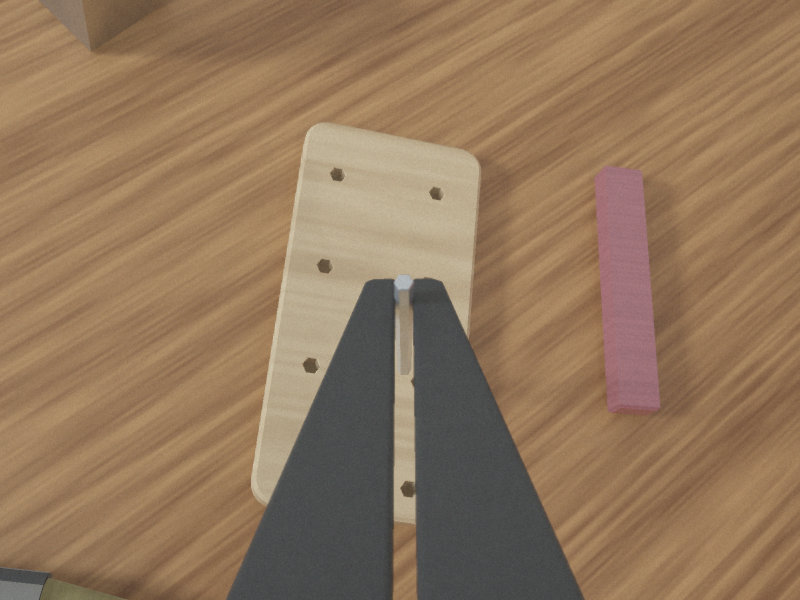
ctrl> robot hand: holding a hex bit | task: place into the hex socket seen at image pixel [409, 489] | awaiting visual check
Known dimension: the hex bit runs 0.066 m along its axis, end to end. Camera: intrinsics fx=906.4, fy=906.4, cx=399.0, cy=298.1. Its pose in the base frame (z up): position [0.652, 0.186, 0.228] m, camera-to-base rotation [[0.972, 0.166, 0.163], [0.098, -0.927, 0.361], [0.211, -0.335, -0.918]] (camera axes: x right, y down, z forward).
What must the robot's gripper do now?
Tilt the hex bit's rear end 13° to the right and 2° toward the top of the picture, pivoting on its tip. Turn it 6° clockwise, as seen from its rear end. Move the hex bit 3.6 mm to the right and 27.6 mm toward the bottom of the picture. Then slide it straight in.
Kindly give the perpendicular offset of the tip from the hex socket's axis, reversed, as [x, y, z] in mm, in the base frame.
[6.3, -27.1, 0.0]
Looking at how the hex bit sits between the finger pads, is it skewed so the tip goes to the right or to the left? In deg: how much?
0°
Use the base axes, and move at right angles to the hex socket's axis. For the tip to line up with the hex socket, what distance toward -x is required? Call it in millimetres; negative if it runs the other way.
-6.3
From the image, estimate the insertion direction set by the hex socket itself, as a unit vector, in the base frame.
[0.00, 0.00, -1.00]
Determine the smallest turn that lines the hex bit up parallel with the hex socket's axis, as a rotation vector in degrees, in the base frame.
[-3, 12, 0]
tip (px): (404, 369)
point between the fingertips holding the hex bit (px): (404, 286)
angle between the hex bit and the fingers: 58°
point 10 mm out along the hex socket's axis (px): (418, 483)
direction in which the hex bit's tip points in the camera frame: [0.01, 0.31, 0.95]
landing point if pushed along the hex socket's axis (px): (395, 380)
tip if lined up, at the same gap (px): (419, 482)
